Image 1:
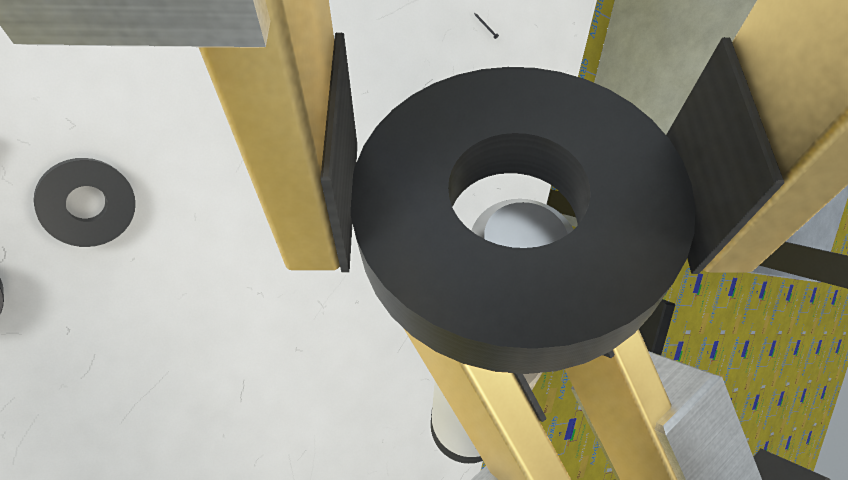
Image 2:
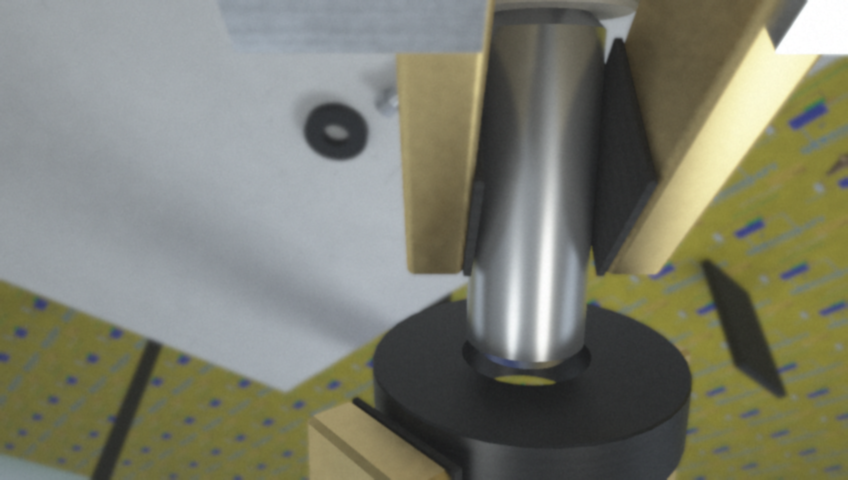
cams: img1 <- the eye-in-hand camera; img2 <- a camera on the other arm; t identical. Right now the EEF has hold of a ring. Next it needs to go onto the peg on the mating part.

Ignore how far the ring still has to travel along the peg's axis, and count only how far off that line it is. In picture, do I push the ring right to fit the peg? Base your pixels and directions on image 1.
Yes
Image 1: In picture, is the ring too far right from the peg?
No
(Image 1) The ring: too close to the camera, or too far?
Too far
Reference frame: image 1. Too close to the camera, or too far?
Too far.
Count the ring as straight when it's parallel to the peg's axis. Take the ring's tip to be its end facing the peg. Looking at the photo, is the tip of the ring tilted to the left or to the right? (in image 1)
To the right.
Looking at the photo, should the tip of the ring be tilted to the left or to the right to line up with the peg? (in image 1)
To the left.
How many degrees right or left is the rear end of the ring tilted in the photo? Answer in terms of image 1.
3° left.
